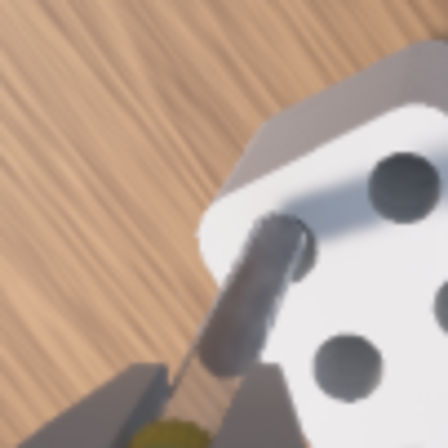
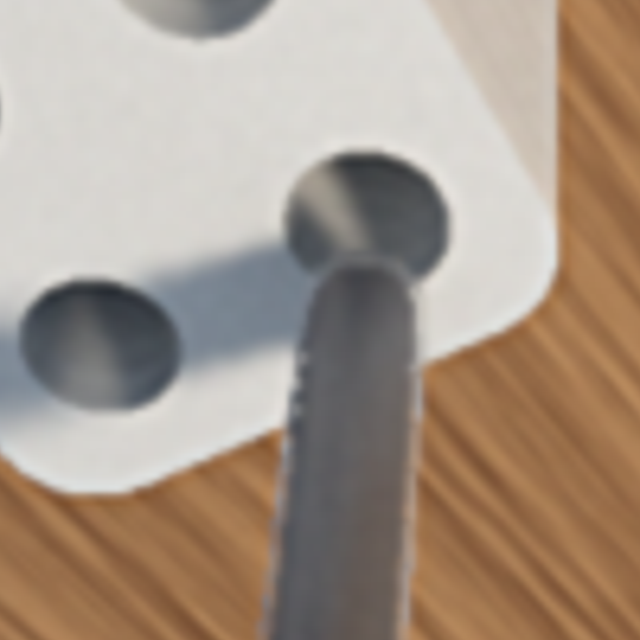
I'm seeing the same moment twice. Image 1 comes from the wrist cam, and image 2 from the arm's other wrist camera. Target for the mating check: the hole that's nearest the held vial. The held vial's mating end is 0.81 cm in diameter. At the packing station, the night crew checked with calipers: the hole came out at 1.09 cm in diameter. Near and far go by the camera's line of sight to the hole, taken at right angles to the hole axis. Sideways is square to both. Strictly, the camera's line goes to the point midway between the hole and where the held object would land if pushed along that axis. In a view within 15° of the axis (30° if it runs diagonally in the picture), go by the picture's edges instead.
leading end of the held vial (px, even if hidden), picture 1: (278, 236)
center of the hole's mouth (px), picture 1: (281, 250)
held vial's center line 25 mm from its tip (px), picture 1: (248, 302)
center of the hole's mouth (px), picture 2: (367, 225)
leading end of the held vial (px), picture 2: (364, 298)
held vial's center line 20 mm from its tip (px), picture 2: (346, 492)
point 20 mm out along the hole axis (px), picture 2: (349, 412)
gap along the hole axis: 3 mm
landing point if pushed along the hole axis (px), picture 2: (367, 270)
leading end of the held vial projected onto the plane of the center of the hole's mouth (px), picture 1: (281, 228)

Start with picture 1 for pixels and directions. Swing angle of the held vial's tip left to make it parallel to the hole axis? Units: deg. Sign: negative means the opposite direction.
0

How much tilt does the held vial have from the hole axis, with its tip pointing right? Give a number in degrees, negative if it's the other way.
0

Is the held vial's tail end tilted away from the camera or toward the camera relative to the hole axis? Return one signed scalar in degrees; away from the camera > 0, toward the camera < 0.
0

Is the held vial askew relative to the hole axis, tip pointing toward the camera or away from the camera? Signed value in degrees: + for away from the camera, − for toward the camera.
0

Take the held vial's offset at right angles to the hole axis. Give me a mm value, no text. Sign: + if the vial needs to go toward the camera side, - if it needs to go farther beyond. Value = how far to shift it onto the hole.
-3

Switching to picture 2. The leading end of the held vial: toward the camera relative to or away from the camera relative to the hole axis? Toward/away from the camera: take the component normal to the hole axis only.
away

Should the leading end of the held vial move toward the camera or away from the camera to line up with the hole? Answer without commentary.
toward
